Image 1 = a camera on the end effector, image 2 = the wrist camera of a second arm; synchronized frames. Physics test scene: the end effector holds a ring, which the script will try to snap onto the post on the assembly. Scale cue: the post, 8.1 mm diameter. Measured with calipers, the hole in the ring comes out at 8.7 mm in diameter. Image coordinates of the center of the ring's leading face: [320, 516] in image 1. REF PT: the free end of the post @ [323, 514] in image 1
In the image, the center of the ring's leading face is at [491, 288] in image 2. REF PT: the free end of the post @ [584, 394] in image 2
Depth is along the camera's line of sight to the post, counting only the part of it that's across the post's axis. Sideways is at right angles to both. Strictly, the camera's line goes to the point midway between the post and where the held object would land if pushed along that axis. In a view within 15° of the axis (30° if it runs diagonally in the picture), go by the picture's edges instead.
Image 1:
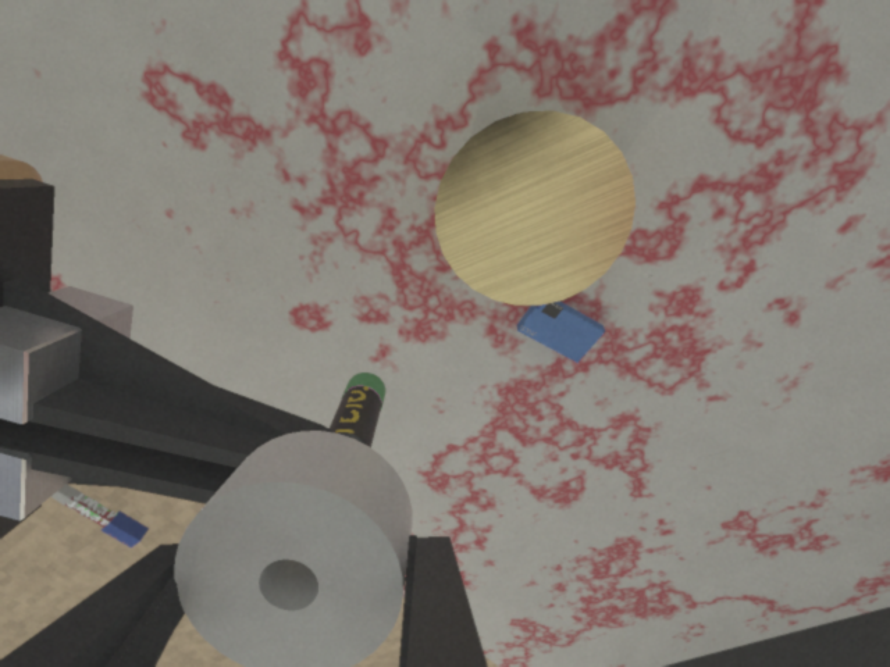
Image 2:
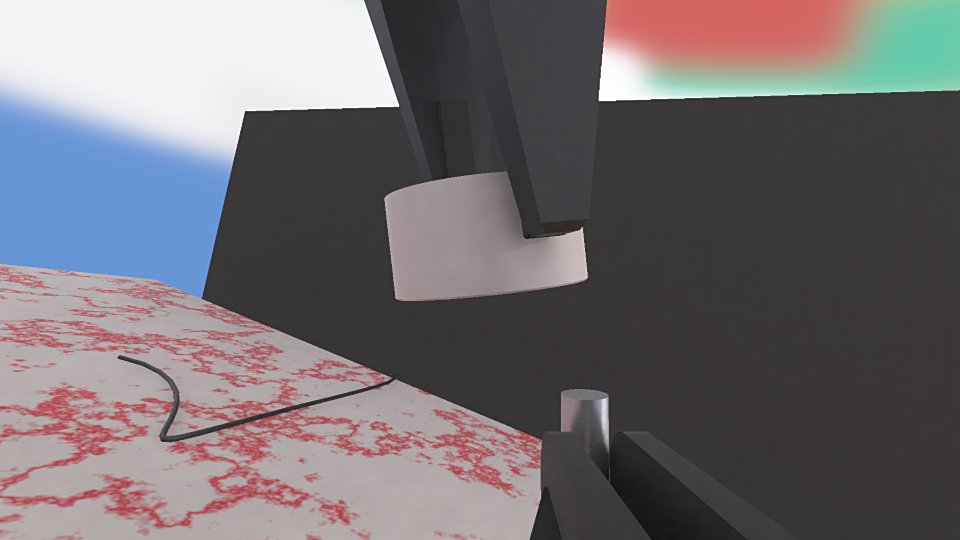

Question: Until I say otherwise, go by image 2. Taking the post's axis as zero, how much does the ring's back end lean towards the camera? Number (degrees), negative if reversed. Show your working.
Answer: If it were straight, the ring would be seen about 90° from end-on
It's seen about 86° from end-on
Its back end leans 90 - 86 = 4° nearer to the camera, so its leading end points further from the camera
=> 4
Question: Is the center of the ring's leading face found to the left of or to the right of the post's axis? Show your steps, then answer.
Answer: Leading end at [491, 288], post at [584, 394]
Gap along the axis ≈ 18.4 mm
Pushed straight on, it lands at [491, 394]
Its miss has a component of 93.2 px to the left
Scale that way ≈ 5.81 px/mm
Offset = 93.2 / 5.81 = 16.0 mm
=> Left
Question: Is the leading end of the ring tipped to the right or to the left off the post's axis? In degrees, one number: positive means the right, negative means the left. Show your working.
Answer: Leading end at [491, 288]
10 mm back along its center line: [485, 231]
If it were straight, that would be at [491, 231]
The difference has a component of 5.8 px to the left
At about 5.68 px/mm, that's 5.8 / 5.68 = 1.0 mm
Its back end leans asin(1.0 / 10) = 6° that way, so its leading end points to the right
=> 6
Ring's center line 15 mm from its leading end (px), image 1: [293, 575]
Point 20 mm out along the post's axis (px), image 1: [298, 588]
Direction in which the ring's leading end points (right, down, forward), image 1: [0.02, -0.23, 0.97]
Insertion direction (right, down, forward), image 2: [0.00, 1.00, -0.03]
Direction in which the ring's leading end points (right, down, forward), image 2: [0.11, 0.99, 0.02]
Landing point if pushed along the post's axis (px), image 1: [341, 456]
